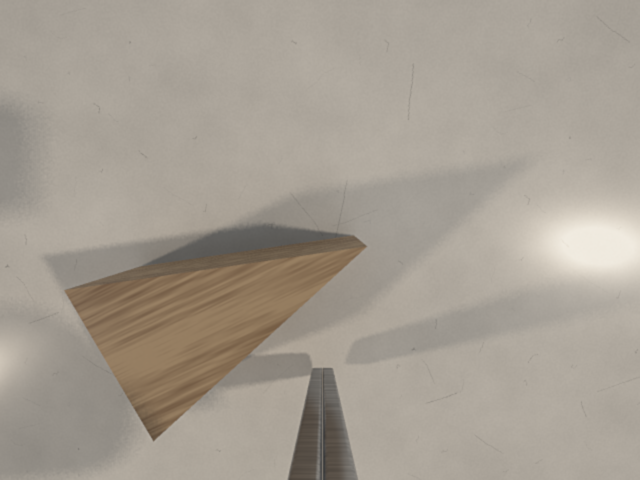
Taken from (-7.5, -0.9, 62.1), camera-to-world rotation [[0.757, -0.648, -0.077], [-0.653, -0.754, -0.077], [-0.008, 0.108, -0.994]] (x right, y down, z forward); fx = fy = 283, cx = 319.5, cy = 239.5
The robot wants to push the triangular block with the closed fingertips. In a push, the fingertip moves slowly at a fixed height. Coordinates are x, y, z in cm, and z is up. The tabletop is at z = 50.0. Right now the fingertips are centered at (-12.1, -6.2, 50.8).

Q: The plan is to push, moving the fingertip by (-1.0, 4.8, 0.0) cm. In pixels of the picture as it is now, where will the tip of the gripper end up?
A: (229, 306)

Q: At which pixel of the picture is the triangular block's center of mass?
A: (214, 308)

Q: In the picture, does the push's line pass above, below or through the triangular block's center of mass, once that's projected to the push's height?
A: Through it

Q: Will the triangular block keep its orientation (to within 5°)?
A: Yes.

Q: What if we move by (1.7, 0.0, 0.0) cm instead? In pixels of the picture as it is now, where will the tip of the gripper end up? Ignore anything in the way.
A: (353, 350)

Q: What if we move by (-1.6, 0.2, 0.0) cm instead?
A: (290, 395)

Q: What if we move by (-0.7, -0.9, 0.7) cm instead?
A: (323, 411)
